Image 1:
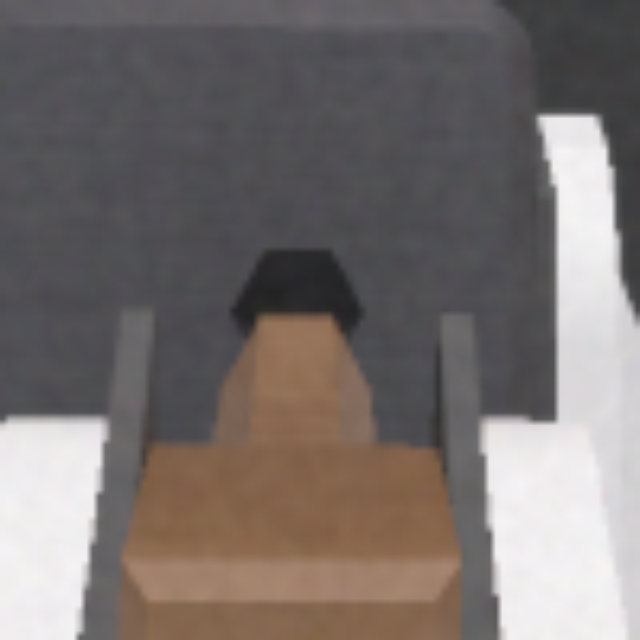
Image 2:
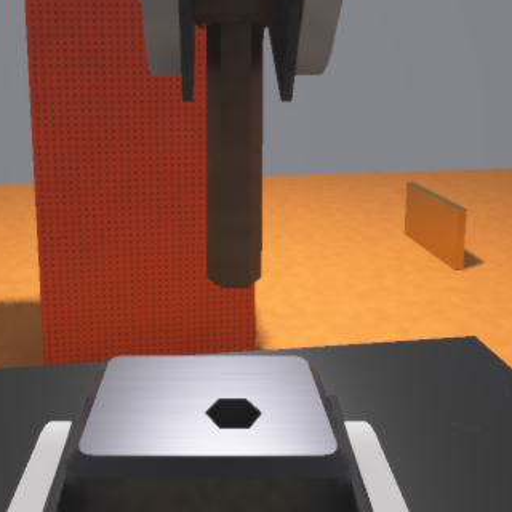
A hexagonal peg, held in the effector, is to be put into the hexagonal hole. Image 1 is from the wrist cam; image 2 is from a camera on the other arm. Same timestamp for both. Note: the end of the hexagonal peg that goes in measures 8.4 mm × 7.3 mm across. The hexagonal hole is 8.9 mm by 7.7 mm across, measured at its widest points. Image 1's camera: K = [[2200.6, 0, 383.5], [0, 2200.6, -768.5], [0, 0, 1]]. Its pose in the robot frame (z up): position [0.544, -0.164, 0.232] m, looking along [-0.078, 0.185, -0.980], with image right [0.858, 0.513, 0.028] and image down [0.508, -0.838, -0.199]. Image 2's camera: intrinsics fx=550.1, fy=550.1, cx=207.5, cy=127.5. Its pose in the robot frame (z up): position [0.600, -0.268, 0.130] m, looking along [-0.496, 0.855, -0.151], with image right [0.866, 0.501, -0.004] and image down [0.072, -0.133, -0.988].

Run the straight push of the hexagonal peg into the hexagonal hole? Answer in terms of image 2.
Yes. It's lined up and straight, so guide it straight in.
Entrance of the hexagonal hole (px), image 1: (297, 312)
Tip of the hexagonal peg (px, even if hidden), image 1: (295, 384)
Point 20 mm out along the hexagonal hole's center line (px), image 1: (295, 381)
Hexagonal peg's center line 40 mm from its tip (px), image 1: (290, 615)
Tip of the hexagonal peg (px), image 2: (233, 280)
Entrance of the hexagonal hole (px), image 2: (233, 412)
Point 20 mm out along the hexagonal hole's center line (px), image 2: (233, 285)
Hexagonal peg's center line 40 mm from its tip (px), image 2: (234, 12)
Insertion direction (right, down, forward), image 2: [0.00, 1.00, 0.08]
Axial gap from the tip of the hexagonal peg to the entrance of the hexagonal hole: 21 mm
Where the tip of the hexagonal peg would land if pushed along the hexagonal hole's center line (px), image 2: (233, 412)
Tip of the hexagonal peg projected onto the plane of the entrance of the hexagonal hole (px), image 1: (297, 312)
